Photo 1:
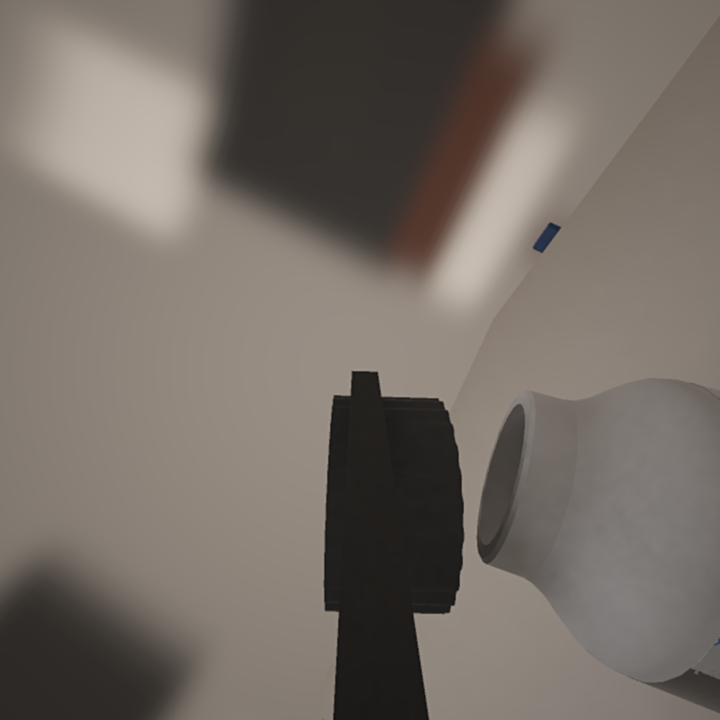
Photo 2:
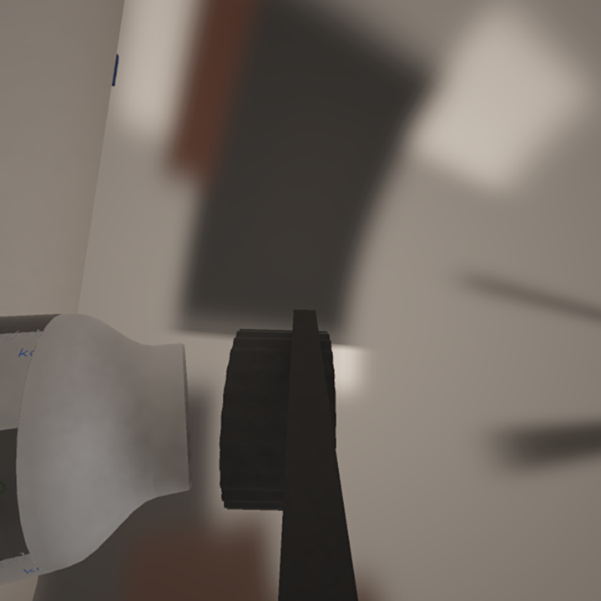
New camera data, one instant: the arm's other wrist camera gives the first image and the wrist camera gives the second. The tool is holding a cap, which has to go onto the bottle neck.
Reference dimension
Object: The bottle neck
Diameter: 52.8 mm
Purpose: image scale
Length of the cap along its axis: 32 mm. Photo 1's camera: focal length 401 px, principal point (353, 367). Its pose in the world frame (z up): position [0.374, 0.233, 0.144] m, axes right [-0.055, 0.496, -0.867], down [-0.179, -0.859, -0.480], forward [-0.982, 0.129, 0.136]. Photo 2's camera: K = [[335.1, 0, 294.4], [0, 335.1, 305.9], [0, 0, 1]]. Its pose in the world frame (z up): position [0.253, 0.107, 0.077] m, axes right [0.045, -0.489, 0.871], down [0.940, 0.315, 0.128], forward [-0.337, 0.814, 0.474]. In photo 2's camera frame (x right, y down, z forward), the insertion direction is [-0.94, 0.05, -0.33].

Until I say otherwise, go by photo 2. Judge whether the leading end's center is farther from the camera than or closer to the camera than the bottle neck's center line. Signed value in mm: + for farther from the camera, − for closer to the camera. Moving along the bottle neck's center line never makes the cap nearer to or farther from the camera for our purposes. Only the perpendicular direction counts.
-13.3

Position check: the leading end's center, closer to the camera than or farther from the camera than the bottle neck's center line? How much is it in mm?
Closer, 13.3 mm

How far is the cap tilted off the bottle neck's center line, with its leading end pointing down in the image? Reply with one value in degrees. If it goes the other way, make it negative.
-9.5

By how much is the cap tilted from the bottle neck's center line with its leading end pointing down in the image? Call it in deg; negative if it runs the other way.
-9.5

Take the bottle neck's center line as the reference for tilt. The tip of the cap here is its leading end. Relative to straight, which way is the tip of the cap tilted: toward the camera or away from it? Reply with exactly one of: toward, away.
away
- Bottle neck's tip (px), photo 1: (500, 471)
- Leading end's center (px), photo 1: (435, 497)
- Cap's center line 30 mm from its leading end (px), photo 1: (336, 495)
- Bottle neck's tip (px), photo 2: (188, 412)
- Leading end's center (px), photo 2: (237, 412)
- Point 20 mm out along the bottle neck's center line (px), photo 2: (240, 404)
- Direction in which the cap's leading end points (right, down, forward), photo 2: [-1.00, -0.03, -0.01]
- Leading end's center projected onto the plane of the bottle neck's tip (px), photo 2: (188, 419)
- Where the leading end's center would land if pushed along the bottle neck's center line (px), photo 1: (491, 516)

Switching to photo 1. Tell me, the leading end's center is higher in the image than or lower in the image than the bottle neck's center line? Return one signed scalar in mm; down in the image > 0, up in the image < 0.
13.3

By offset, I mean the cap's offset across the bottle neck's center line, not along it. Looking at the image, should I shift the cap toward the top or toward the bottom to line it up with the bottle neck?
Shift it toward the top of the image.
